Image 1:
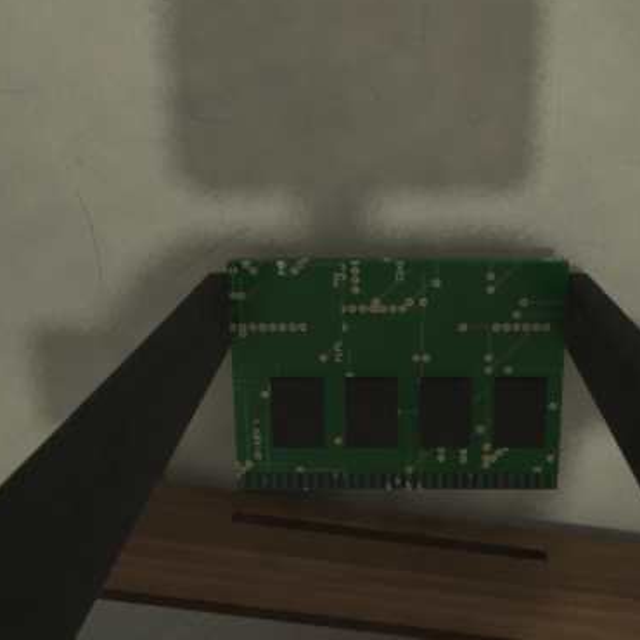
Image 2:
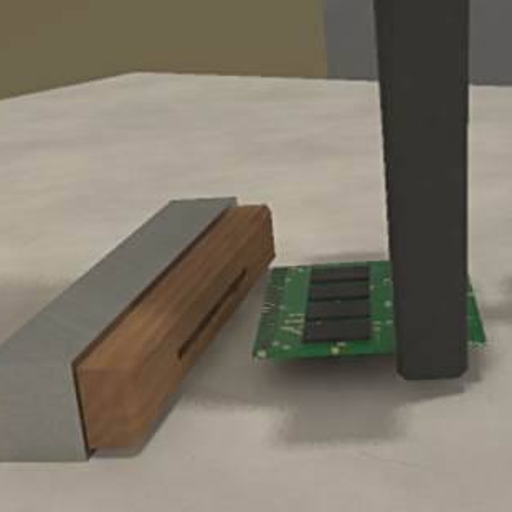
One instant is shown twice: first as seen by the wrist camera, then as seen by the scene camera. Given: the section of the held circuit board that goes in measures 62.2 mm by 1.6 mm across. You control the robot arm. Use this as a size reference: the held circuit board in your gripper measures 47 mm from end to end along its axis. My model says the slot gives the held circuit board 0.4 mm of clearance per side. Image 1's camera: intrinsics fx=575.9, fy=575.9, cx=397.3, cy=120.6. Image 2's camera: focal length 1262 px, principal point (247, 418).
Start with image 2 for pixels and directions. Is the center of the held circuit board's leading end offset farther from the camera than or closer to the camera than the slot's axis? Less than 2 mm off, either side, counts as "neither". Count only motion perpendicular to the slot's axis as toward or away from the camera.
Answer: neither
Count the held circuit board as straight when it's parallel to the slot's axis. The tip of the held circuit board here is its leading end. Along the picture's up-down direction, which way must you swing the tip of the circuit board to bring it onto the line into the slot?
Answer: Upward
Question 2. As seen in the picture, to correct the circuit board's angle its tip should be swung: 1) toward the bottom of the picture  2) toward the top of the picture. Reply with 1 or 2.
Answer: 2
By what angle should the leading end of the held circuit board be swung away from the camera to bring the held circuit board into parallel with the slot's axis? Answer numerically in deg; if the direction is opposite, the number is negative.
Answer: +8
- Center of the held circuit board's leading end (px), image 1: (397, 487)
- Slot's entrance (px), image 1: (390, 534)
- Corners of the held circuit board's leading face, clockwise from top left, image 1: (245, 484), (549, 484), (552, 490), (243, 490)
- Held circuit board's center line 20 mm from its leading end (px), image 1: (397, 394)
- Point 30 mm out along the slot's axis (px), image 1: (413, 400)
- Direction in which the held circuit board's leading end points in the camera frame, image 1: [0.00, 0.99, 0.16]
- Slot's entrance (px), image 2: (216, 310)
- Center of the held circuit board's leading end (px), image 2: (263, 308)
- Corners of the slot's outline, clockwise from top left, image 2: (247, 266), (248, 275), (180, 362), (178, 352)
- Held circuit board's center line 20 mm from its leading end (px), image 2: (352, 303)
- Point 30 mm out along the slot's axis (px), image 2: (346, 306)
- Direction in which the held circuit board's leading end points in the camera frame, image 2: [-0.99, 0.05, 0.11]
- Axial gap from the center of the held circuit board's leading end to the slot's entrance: 10.9 mm
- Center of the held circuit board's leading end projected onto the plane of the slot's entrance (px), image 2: (216, 309)
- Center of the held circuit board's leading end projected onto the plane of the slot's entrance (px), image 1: (389, 534)
